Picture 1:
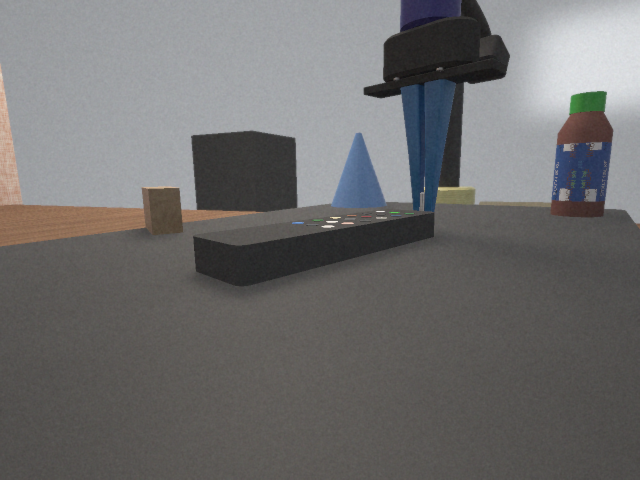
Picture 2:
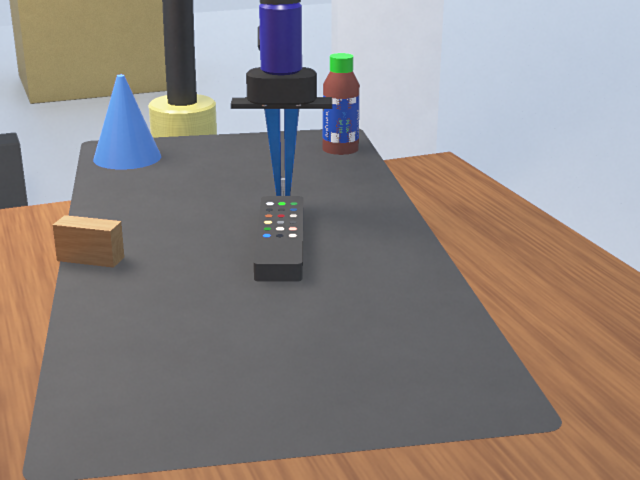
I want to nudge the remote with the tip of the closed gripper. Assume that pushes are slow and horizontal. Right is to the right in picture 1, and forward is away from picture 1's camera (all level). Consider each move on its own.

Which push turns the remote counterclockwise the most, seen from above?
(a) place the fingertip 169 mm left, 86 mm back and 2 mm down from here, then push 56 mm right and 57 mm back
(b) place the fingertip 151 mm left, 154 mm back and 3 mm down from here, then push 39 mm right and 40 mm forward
(a)

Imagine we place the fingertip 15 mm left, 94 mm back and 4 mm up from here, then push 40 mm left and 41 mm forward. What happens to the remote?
It slides, and turns counterclockwise by about 20° (seen from above).

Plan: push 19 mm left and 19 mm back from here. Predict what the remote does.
It slides along with almost no turn.

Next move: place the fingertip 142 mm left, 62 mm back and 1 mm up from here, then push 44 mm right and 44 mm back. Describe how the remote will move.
It slides, and turns counterclockwise by about 20° (seen from above).

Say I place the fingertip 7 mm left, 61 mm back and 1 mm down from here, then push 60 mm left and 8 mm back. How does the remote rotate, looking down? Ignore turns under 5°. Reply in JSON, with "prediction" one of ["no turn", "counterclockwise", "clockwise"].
{"prediction": "counterclockwise"}

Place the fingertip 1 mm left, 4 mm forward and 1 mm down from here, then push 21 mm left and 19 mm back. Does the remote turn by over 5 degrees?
No.
